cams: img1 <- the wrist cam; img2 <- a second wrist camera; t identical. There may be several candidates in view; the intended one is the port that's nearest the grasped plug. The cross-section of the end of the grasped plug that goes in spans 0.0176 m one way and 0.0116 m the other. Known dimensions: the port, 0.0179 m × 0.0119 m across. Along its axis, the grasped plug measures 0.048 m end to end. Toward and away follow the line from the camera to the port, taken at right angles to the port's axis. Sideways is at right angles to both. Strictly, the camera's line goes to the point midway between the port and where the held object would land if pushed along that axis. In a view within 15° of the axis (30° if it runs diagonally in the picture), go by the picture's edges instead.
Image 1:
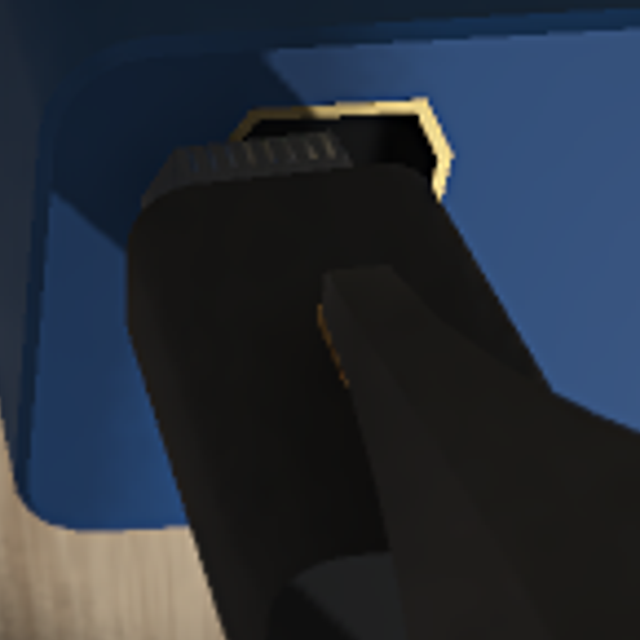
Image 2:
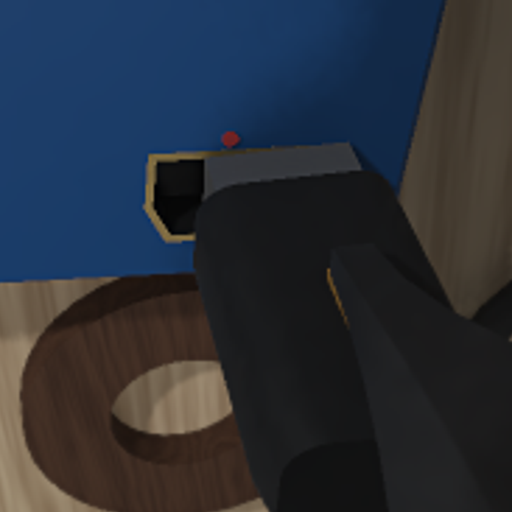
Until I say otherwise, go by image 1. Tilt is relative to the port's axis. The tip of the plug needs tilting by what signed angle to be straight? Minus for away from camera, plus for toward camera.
+2°
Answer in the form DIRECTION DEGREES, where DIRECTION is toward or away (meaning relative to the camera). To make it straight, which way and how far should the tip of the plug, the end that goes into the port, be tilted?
toward 2
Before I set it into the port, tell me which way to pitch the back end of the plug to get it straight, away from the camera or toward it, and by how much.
Away from the camera by 2°
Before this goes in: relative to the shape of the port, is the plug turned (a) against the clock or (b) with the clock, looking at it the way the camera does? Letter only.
a
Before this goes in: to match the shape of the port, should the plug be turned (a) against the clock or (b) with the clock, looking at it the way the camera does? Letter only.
b
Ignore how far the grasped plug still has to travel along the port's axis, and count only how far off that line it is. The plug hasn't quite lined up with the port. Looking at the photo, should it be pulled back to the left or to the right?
It should be pulled back to the right.
